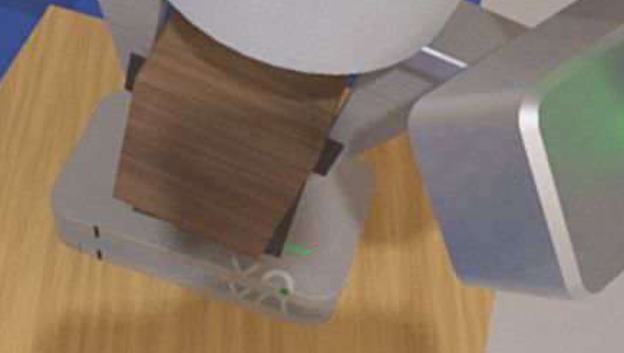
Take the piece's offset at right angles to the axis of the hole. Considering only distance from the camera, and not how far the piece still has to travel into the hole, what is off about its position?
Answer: It is too close to the camera
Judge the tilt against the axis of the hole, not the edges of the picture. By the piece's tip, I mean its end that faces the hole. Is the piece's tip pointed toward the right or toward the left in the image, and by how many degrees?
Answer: Toward the left, 9°
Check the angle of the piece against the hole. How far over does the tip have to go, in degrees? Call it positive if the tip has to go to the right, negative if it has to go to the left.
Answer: +9°
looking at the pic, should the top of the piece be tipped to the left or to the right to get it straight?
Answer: left
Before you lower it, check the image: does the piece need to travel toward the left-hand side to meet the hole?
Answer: No
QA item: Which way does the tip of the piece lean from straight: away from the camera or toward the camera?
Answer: The tip leans 2° away from the camera.
